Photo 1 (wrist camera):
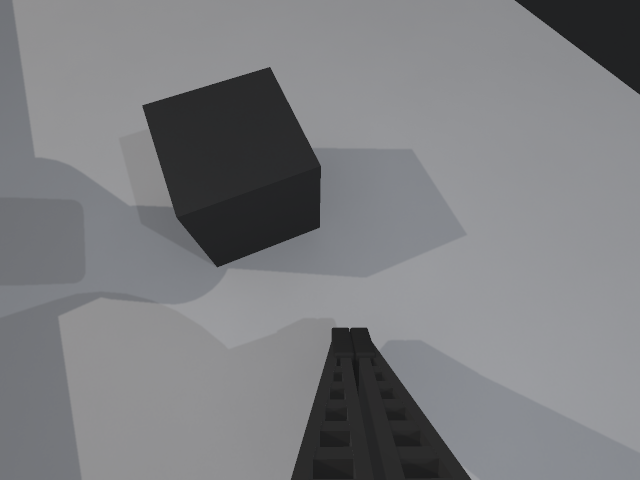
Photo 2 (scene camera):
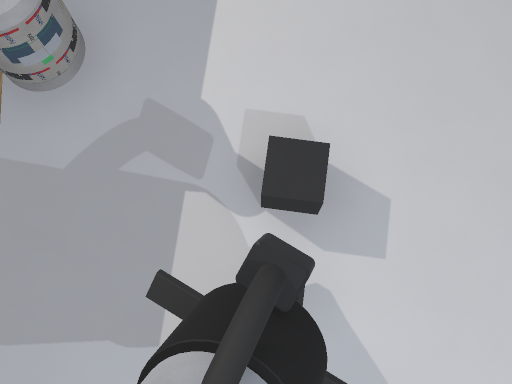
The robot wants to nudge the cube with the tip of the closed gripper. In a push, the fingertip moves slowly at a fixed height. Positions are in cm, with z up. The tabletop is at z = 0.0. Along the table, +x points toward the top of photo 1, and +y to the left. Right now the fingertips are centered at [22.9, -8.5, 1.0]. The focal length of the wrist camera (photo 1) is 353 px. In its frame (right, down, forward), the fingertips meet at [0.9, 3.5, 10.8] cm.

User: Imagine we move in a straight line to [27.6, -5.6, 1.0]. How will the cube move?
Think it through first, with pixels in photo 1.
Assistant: The push goes from [349, 354] to [262, 216].
In photo 1, it goes mostly up.
The center of mass is at [241, 174]. Projected to the push's height, it's at [247, 190].
The push's line passes through the center of mass.
Pushing up, through the center of mass, slides it with almost no turn.
Answer: It slides along with almost no turn.
